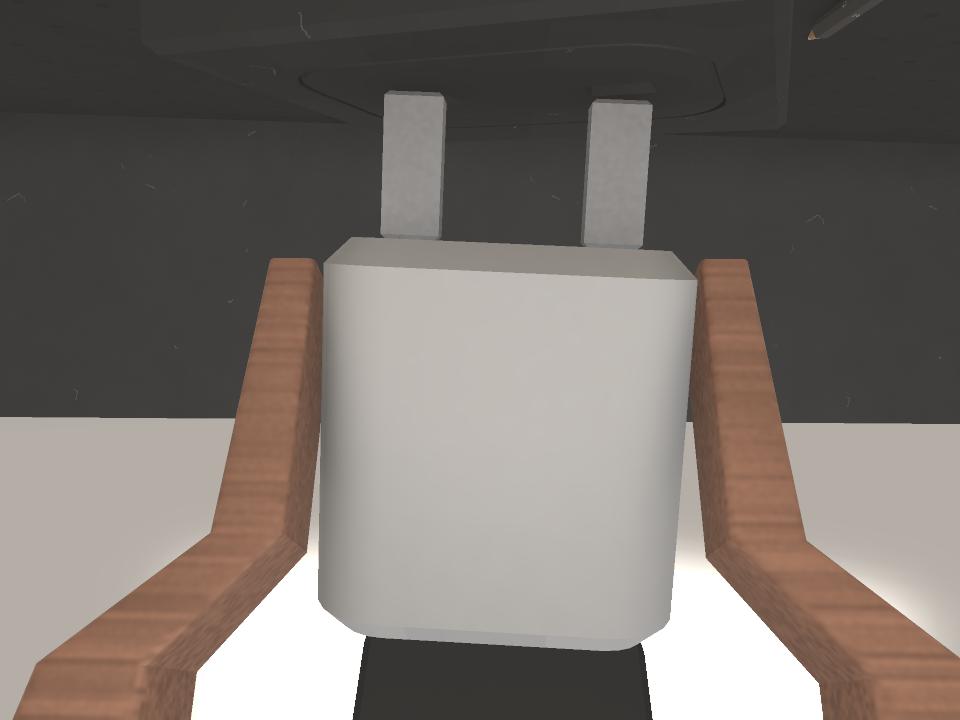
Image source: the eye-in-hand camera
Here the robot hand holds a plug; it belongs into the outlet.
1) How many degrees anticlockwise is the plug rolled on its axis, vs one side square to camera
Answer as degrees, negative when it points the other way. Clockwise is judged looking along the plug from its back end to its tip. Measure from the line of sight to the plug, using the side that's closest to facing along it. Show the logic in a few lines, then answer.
Across its tip, its midline runs from x=387, y=93 to x=649, y=103
Square to the camera, that would run from x=387, y=93 to x=649, y=103
So it's rolled about 0°
Answer: 0
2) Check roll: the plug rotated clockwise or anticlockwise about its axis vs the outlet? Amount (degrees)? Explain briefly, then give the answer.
Across its tip, its midline runs from x=387, y=93 to x=649, y=103
Matched to the outlet, that would run from x=399, y=101 to x=650, y=94
So it's rolled about 19° clockwise
Answer: 19° clockwise
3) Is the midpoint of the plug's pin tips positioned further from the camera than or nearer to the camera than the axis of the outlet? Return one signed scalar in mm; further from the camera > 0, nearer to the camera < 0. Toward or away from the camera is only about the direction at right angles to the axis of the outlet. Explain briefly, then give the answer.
Tip at x=517, y=98, outlet at x=519, y=95
Gap along the axis ≈ 0.5 mm
Pushed straight in, it lands at x=518, y=93
Its miss has a component of 2.4 px nearer to the camera
Scale that way ≈ 2.04 px/mm
Offset = 2.4 / 2.04 = 1.2 mm
Answer: -1.2
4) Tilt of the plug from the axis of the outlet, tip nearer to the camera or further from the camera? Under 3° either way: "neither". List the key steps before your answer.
If it were straight, the plug would be seen about 78° from end-on
It's seen about 80° from end-on
Its back end leans 80 - 78 = 2° further from the camera, so its tip points nearer to the camera
Answer: neither
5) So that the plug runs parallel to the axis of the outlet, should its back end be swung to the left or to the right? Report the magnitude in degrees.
1° right
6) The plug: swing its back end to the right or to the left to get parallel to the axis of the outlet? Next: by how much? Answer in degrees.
1° right
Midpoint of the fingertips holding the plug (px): x=506, y=284
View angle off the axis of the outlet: 78°
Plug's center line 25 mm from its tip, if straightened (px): x=512, y=329
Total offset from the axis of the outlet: 1.2 mm
